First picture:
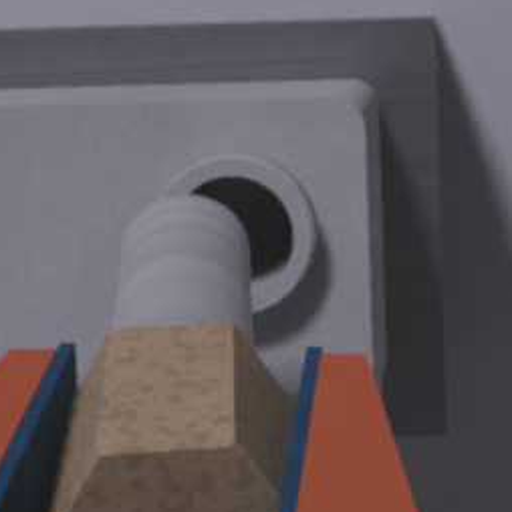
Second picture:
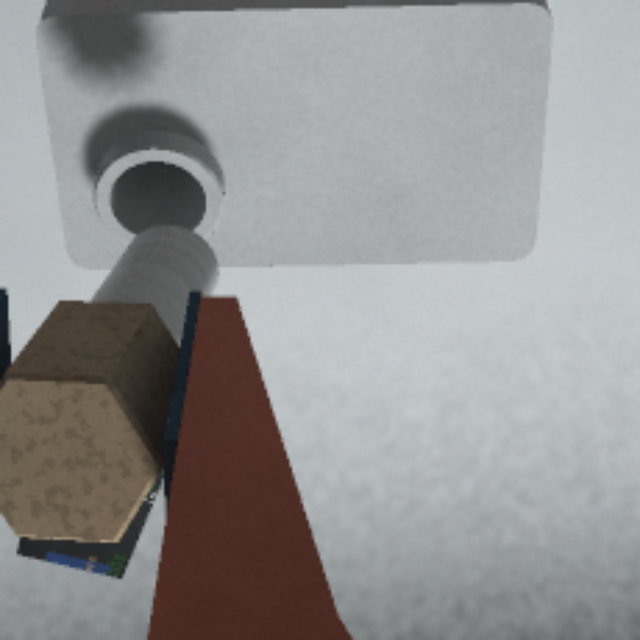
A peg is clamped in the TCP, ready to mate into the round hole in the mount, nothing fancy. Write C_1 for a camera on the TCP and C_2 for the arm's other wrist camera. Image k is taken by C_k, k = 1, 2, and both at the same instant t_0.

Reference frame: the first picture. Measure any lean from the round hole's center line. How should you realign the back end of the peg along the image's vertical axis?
Tilt it up

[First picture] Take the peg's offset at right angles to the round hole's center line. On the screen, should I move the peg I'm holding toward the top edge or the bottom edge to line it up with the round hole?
bottom

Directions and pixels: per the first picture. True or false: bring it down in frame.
True

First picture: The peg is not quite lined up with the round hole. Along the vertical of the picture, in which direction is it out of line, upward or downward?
Upward

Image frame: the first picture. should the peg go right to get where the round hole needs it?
yes

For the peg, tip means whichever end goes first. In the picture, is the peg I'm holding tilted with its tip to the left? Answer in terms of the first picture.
Yes

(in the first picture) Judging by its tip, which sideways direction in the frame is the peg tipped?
Left
